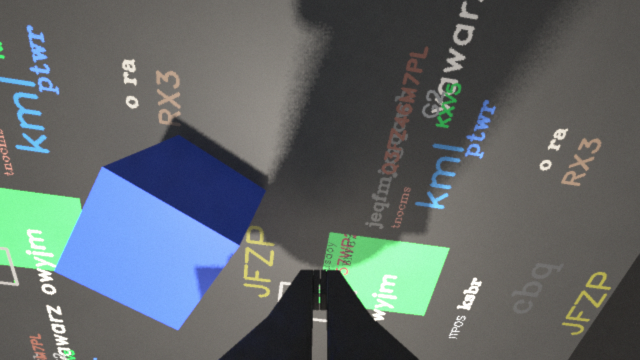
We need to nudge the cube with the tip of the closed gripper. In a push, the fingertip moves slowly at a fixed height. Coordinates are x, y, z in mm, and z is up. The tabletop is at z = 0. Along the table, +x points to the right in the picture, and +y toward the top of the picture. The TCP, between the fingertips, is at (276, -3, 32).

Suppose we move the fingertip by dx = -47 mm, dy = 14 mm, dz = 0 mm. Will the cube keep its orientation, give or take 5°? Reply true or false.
true

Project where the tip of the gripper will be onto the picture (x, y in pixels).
(204, 248)
